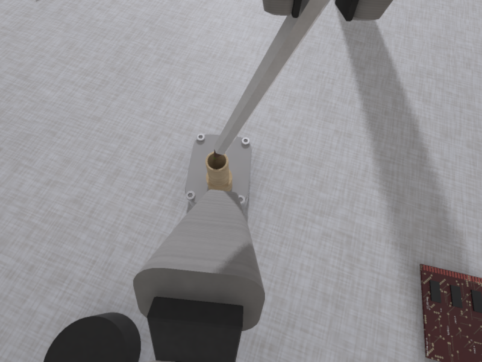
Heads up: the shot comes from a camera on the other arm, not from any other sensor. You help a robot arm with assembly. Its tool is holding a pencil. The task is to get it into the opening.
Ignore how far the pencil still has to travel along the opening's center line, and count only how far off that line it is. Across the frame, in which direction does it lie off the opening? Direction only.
left
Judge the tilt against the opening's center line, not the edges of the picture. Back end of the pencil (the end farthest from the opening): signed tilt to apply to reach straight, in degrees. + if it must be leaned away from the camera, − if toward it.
4°
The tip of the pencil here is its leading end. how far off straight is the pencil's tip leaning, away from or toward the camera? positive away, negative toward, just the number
+4°
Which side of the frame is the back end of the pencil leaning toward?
Right
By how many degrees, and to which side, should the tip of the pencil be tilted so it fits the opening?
20° to the right
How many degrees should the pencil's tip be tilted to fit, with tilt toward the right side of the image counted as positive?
20°
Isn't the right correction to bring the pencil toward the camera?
Yes
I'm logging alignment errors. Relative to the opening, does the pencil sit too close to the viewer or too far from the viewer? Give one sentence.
It sits too far from the viewer.
